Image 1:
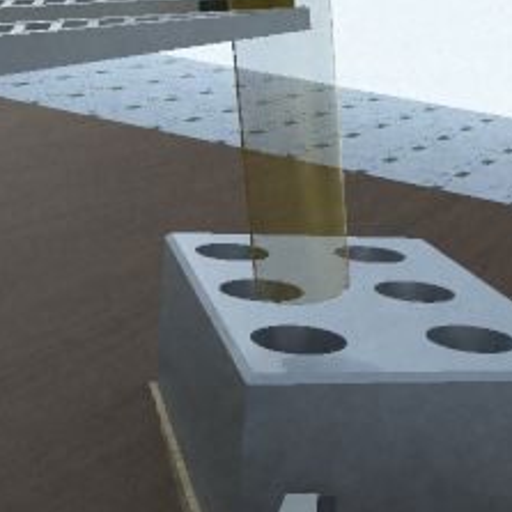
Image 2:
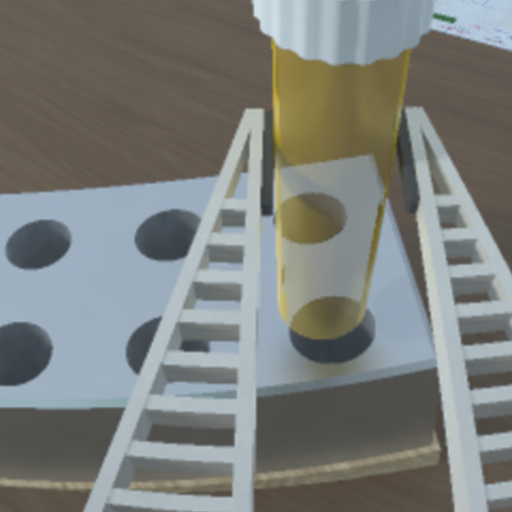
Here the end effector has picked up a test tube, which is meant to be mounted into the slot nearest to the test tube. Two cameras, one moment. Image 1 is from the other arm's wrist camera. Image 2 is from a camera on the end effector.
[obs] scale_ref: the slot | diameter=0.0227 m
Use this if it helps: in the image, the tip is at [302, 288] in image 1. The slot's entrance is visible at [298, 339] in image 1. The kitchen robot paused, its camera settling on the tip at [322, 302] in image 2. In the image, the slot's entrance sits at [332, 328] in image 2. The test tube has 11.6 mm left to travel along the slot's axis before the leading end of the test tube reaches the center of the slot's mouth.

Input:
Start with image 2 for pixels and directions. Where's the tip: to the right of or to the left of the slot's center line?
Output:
left
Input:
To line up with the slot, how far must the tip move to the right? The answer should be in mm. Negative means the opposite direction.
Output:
+2
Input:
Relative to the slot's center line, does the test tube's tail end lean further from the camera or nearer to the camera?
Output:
nearer
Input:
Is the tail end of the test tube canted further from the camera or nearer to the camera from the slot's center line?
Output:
nearer
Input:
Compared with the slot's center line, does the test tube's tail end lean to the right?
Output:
yes
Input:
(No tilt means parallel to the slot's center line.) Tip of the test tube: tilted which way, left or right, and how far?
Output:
5° to the left
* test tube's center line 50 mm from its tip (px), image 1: [285, 76]
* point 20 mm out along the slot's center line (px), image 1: [305, 255]
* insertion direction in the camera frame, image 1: [-0.09, 0.98, 0.19]
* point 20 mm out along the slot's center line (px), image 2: [328, 282]
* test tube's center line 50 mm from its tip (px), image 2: [331, 182]
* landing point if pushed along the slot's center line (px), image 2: [324, 328]
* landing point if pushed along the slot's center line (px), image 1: [299, 336]
